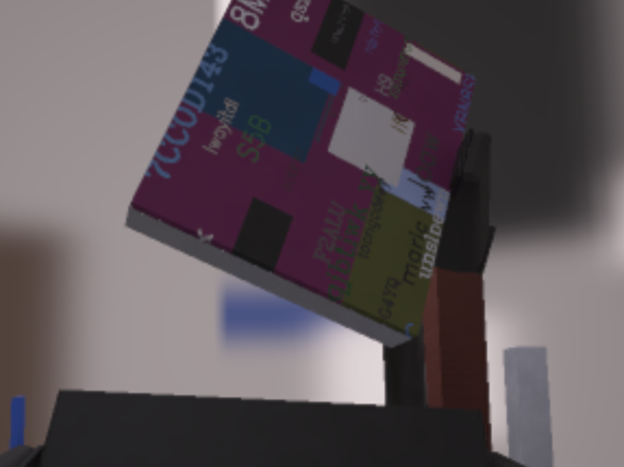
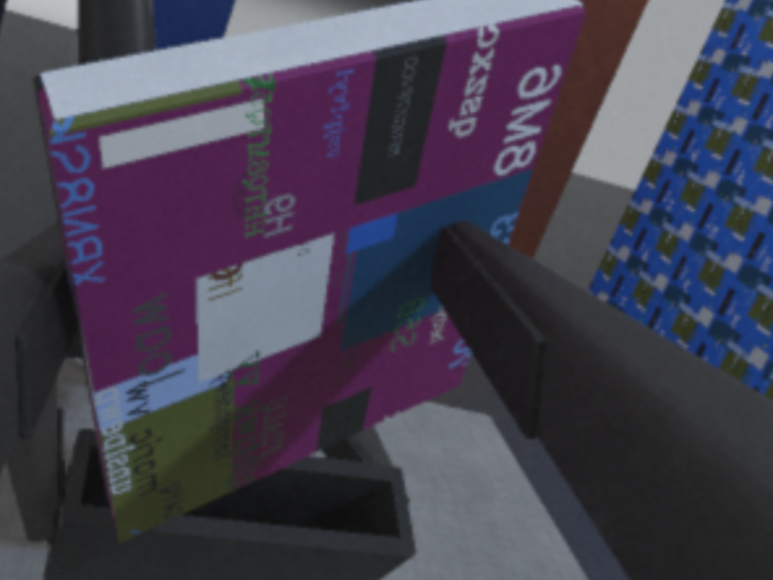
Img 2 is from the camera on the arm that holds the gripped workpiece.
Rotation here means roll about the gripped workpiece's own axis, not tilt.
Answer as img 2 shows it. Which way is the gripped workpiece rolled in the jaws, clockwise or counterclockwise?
counterclockwise
